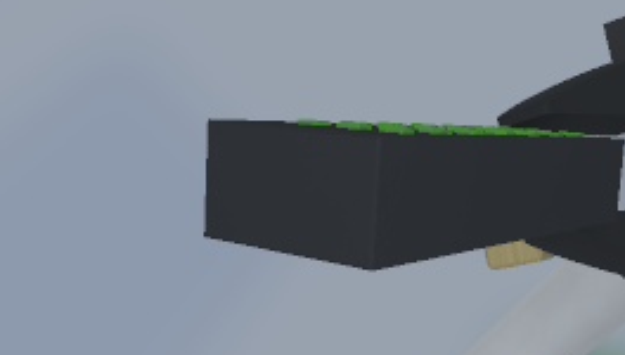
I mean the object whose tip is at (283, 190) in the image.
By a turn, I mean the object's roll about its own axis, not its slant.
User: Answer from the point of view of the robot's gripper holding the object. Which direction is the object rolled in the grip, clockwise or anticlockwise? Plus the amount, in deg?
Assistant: anticlockwise, 20°
